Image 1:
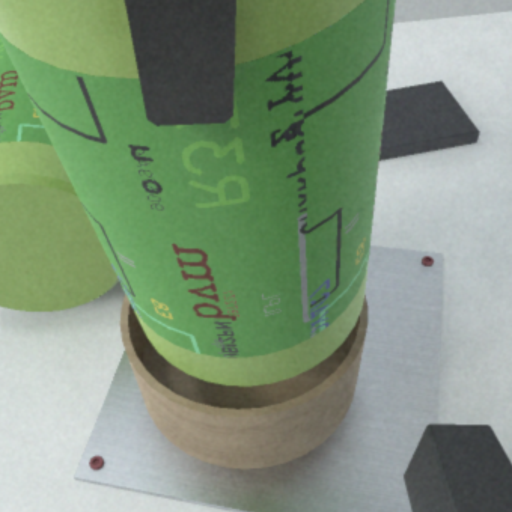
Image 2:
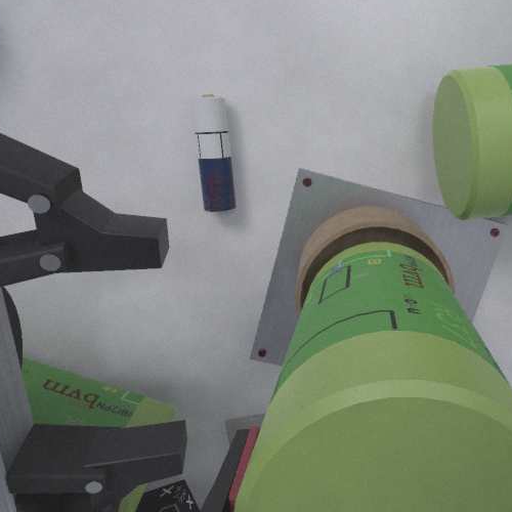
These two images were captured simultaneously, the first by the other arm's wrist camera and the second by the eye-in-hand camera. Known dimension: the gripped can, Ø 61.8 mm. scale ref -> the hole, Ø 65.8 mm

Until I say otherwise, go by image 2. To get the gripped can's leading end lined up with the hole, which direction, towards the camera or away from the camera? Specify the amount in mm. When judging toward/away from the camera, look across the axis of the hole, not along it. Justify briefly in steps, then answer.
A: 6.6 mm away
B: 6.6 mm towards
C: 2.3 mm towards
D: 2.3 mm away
Image 2: leading end at (378, 312), hole at (376, 299)
Image 1: leading end at (249, 287), hole at (242, 306)
Let g be the gap along the axis, d the offset away from image 2's camera, and s the offset to the right in image 2
s ≈ -0.5 mm
In image 2 it looks 5.5 mm out along the axis: 0.41 g + 0.91 d = 5.5
In image 1 it looks 5.3 mm out along the axis: 0.62 g + 0.21 d + 0.76 s = 5.3
Solving: g = 8.4 mm, d = 2.3 mm
So: C

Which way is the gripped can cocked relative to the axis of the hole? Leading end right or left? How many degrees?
right, 4°

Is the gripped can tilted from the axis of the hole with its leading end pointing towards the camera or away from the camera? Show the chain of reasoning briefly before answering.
If it were straight, the gripped can would be seen about 26° from end-on
It's seen about 21° from end-on
Its tail end leans 26 - 21 = 5° towards the camera, so its leading end points away from the camera
So: away
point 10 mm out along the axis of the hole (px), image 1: (240, 284)
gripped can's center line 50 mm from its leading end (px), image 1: (224, 146)
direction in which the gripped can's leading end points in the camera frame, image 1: [0.12, 0.51, 0.85]
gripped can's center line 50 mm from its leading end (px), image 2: (385, 372)
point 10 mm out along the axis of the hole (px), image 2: (379, 309)
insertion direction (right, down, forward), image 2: [-0.09, -0.23, 0.97]
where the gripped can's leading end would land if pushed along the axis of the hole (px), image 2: (376, 304)
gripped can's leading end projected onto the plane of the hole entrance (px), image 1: (250, 305)

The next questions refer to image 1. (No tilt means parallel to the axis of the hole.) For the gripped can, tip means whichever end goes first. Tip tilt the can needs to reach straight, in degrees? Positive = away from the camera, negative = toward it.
-5°

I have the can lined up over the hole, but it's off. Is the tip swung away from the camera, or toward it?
Away from the camera.
